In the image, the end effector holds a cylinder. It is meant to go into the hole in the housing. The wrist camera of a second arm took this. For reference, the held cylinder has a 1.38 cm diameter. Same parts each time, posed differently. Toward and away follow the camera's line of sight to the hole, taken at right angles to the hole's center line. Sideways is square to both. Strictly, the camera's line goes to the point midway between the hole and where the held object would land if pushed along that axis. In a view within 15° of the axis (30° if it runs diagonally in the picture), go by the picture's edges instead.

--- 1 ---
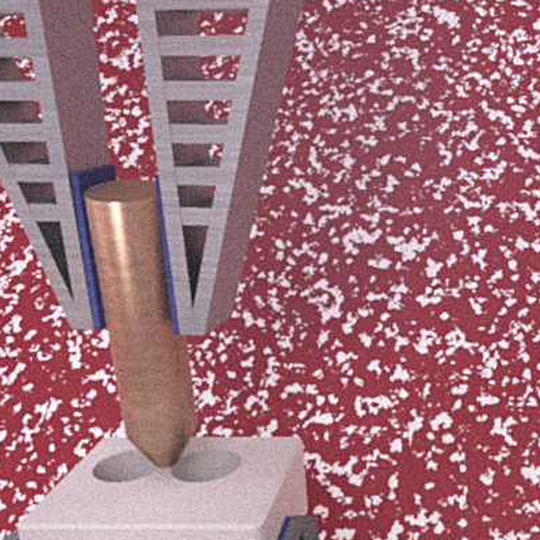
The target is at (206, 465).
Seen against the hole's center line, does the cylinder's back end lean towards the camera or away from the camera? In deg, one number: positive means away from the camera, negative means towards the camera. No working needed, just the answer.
-8
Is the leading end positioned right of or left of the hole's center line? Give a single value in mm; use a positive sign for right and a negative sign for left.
-7.6

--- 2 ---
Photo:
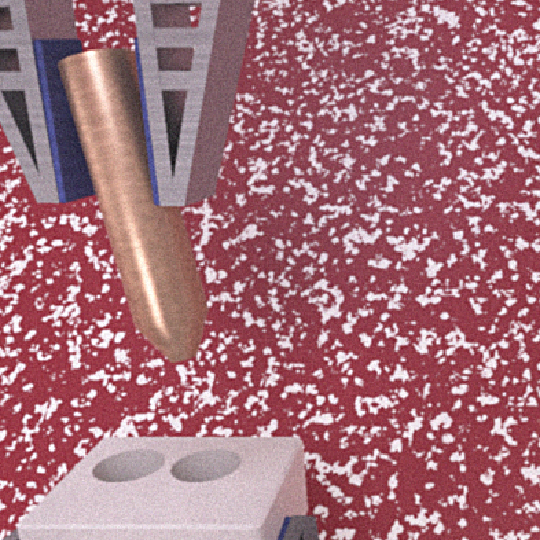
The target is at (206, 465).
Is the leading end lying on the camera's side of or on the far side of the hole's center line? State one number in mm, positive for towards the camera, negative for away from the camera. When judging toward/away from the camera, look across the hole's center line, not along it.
3.0
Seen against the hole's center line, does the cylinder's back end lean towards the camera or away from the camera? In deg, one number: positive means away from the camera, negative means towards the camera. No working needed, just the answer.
13
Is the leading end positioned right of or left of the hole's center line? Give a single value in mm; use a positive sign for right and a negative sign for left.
-1.8

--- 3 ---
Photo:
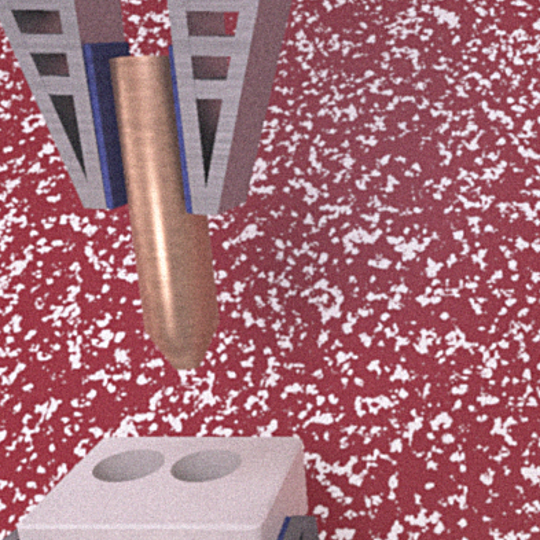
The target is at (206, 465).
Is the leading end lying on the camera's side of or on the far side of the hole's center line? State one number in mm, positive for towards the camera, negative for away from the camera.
2.2
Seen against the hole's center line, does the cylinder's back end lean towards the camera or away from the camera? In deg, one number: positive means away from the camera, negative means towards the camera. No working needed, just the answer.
5
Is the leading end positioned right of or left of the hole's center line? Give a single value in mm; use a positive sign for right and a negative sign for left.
-1.4
